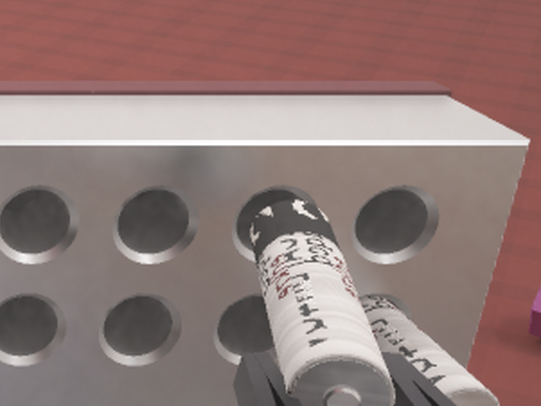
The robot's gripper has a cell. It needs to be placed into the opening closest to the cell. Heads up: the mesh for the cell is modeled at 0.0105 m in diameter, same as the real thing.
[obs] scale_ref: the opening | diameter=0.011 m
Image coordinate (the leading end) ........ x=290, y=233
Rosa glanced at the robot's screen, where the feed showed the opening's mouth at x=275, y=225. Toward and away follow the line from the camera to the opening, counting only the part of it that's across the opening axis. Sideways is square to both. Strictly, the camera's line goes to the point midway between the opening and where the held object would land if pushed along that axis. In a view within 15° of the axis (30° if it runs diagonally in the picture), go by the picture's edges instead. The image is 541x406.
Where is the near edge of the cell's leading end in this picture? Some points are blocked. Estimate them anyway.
x=266, y=208

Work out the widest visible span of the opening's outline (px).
75 px

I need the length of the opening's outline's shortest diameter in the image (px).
61 px

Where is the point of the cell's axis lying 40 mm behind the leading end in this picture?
x=334, y=378

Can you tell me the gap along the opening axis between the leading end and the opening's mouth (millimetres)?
12.0 mm

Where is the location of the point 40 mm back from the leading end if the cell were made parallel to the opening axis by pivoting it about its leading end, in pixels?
x=453, y=385

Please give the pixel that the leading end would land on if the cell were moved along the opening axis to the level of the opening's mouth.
x=255, y=200

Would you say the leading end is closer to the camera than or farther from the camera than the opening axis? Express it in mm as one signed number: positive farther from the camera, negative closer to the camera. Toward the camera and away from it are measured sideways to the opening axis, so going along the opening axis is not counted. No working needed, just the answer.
-5.6

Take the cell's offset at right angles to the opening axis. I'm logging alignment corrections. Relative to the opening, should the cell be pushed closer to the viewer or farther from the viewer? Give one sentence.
It should be pushed farther from the viewer.

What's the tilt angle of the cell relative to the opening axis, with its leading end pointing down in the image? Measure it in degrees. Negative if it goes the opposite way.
-12

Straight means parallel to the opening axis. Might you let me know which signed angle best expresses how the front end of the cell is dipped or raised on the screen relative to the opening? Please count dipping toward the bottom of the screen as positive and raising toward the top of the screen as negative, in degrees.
-12°

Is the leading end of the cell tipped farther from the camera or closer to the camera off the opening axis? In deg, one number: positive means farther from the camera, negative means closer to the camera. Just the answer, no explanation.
13
